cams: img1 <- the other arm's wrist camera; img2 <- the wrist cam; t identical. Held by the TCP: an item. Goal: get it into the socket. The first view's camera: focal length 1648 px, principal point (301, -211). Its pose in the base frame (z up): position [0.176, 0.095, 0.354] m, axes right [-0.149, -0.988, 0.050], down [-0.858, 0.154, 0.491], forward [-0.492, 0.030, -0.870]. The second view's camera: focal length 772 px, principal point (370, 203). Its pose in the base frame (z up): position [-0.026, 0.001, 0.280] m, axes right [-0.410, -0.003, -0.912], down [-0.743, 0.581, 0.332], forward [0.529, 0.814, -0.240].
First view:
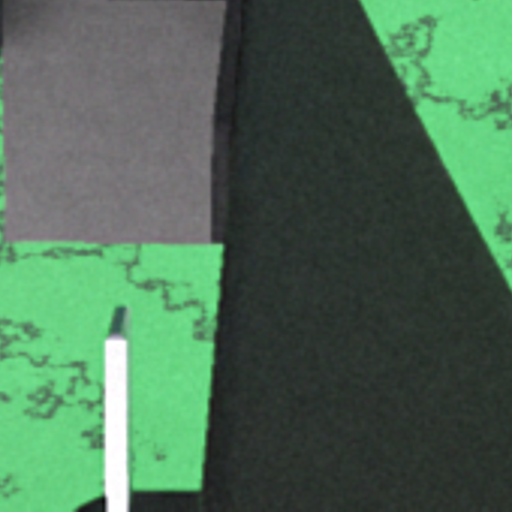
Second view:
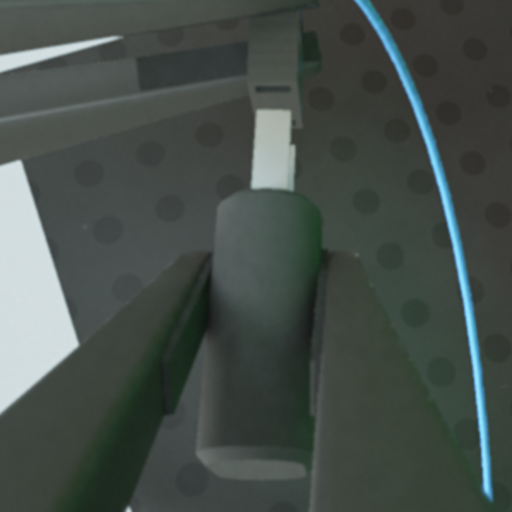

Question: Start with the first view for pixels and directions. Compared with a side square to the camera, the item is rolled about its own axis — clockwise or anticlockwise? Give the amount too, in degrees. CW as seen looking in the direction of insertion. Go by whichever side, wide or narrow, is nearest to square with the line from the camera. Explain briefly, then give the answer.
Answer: Across its tip, its midline runs from (110, 319) to (280, 319)
Square to the camera, that would run from (109, 321) to (280, 317)
So it's rolled about 3° anticlockwise
Answer: anticlockwise, 3°

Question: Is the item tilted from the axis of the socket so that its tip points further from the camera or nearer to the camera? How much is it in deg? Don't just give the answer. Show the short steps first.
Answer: Tip at (195, 319)
10 mm back along its center line: (195, 433)
If it were straight, that would be at (194, 432)
The difference has a component of 1.7 px nearer to the camera
At about 6.16 px/mm, that's 1.7 / 6.16 = 0.3 mm
Its rear end leans asin(0.3 / 10) = 2° that way, so its tip points further from the camera
Answer: further, 2°

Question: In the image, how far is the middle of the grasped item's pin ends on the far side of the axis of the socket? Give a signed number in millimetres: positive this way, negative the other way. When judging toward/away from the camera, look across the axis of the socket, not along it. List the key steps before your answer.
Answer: The first view: tip at (195, 319), socket at (122, 219)
The second view: tip at (277, 128), socket at (276, 106)
Let g be the gap along the axis, d the offset away from the first view's camera, and s the offset to the right in the first view
s ≈ 6.1 mm
In the first view it looks 8.2 mm out along the axis: 0.93 g - 0.38 d + 0.01 s = 8.2
In the second view it looks 0.2 mm across the axis (right is positive): 1.0 d - 0.02 s = 0.2
Solving: g = 8.9 mm, d = 0.3 mm
Answer: 0.3
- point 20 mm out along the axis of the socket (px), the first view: (121, 448)
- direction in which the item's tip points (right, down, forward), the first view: [0.00, -0.99, -0.11]
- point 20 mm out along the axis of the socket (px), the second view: (274, 193)
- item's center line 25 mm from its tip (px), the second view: (270, 247)
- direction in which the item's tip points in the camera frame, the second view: [-0.01, -0.90, 0.44]
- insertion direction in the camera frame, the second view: [-0.03, -0.90, 0.43]
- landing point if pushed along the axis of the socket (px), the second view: (277, 90)
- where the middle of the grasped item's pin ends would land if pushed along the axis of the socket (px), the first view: (196, 216)
